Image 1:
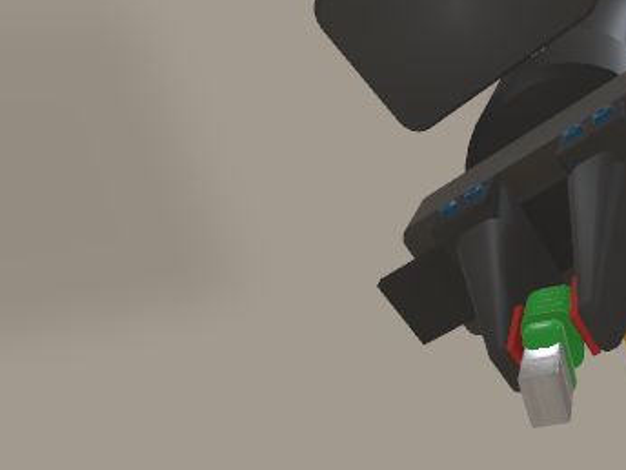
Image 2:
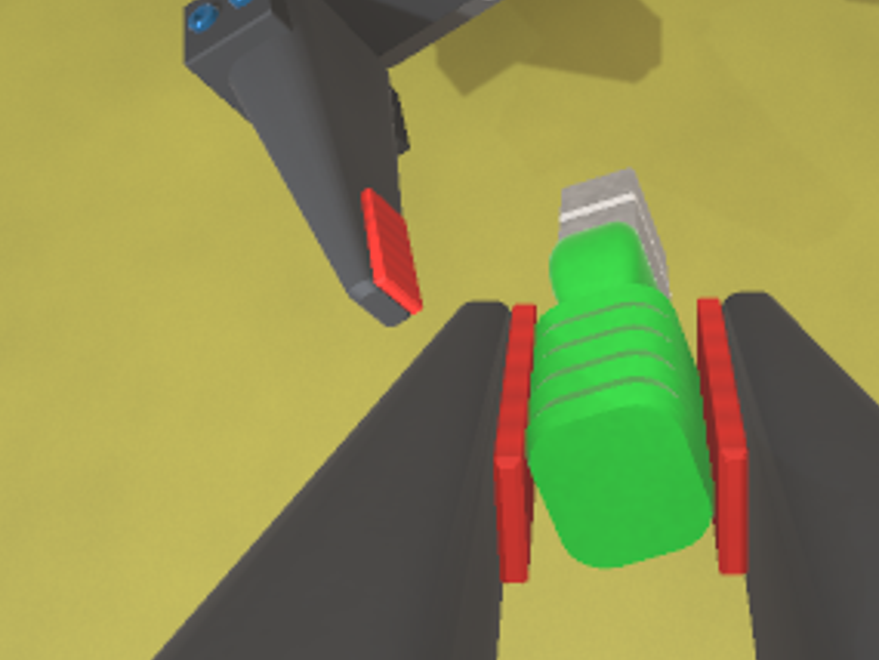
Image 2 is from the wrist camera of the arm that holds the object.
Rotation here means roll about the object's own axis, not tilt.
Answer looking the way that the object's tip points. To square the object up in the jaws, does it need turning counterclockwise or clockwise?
clockwise

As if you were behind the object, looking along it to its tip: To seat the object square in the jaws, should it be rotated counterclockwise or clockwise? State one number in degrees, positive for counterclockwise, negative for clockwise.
-17

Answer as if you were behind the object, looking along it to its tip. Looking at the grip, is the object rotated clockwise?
no

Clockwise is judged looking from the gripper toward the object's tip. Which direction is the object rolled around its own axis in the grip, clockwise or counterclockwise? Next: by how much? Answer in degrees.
counterclockwise, 17°

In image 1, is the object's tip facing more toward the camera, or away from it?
toward
